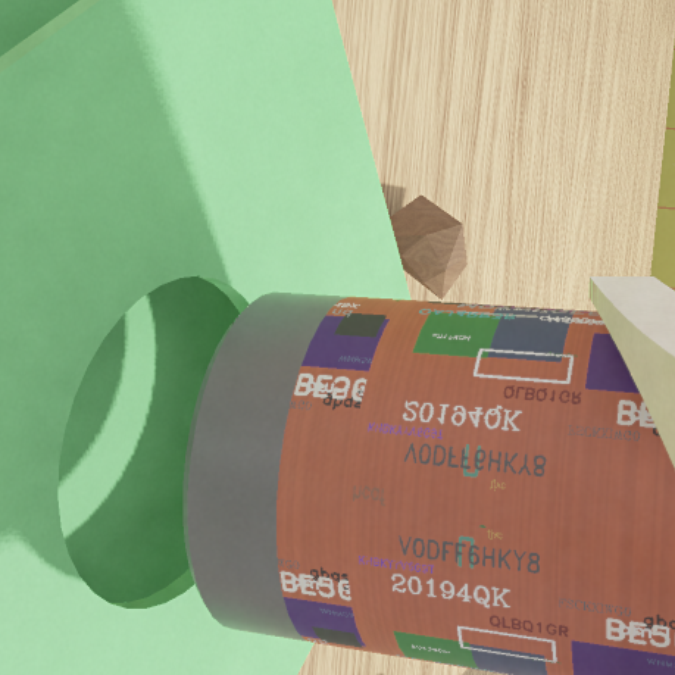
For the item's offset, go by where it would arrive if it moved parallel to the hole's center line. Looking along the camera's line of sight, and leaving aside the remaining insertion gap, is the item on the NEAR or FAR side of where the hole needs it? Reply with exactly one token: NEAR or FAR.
NEAR
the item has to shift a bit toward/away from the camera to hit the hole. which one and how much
away, 1.3 mm
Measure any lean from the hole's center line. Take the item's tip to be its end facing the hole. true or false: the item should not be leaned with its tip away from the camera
false
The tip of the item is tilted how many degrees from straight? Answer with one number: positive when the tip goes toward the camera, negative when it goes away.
+9°
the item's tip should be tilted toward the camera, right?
no
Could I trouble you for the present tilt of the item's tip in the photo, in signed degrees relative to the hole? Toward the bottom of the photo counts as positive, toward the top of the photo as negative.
+6°
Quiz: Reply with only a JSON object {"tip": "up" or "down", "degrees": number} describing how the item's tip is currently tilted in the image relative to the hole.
{"tip": "down", "degrees": 6}
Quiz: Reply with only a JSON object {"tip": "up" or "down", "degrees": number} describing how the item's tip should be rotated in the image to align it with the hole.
{"tip": "up", "degrees": 6}
